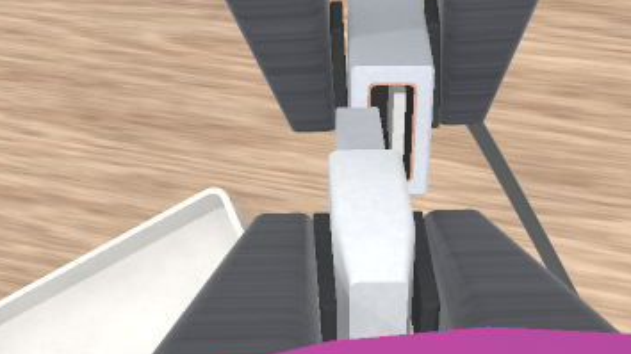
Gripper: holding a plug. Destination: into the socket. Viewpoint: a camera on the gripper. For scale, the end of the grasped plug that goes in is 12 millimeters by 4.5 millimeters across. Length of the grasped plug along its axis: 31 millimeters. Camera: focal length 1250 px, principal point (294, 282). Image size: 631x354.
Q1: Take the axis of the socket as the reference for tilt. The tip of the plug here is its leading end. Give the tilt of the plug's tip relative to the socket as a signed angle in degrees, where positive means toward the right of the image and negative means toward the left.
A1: -2.1°

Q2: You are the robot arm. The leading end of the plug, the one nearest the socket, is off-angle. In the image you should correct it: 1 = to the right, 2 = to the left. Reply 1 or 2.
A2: 1

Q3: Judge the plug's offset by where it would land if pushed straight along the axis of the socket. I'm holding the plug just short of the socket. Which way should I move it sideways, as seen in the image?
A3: Right.

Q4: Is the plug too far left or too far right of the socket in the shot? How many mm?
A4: Left, 4 mm

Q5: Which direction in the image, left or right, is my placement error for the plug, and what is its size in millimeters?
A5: Left, 4 mm

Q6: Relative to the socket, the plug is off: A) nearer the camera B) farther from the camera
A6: A

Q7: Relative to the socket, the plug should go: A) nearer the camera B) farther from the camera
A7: B
